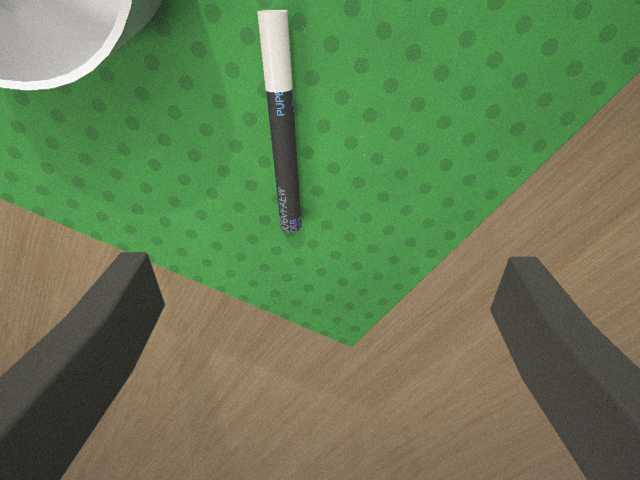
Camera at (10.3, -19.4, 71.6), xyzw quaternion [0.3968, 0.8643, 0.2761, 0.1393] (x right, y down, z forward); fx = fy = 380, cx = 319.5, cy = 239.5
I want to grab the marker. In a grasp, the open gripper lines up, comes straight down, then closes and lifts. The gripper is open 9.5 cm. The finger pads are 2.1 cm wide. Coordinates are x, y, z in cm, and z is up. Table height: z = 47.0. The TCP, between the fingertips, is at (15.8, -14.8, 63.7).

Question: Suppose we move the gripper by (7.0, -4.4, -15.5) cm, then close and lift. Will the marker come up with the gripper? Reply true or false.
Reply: false

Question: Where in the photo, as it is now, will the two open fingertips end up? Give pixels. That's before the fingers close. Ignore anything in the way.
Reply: (134, 147) and (280, 148)
